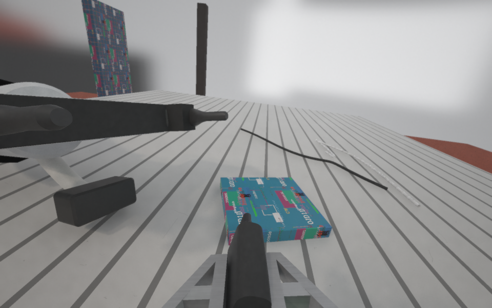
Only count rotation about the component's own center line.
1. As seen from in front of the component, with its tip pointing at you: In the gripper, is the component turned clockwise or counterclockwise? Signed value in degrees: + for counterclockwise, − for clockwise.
19.3
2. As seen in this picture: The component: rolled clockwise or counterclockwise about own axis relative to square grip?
clockwise
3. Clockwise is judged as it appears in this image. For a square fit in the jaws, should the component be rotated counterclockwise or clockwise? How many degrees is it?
counterclockwise, 19.3°
